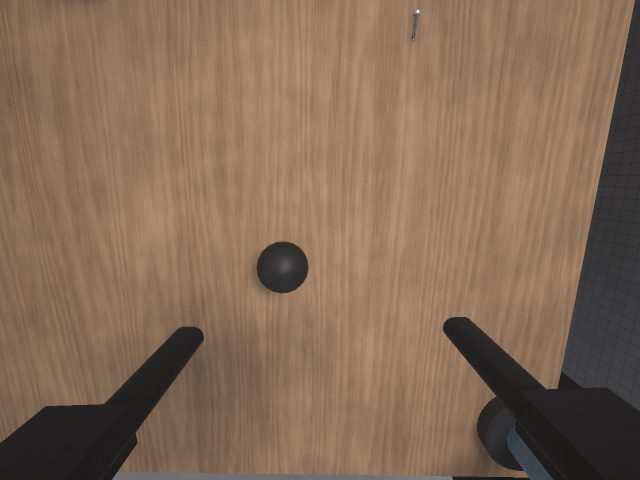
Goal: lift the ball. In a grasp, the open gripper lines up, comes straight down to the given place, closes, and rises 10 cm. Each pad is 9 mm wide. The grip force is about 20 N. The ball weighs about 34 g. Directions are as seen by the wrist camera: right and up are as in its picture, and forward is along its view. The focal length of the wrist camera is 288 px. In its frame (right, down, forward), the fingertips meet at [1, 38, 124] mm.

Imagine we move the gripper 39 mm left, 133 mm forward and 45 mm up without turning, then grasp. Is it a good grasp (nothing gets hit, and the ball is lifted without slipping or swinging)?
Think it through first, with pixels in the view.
Open fingertips: [220, 234] and [333, 230]
Their height above the table: 30 mm
Way in: clear.
Between the pads: nothing. They close 6 mm to the side of it.
Answer: No

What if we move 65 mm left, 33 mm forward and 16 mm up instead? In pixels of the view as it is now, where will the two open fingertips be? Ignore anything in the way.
[109, 284] and [295, 277]

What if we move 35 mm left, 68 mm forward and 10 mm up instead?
[194, 285] and [345, 279]

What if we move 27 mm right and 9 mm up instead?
[269, 313] and [505, 305]

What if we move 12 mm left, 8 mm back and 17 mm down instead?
[168, 383] and [420, 374]
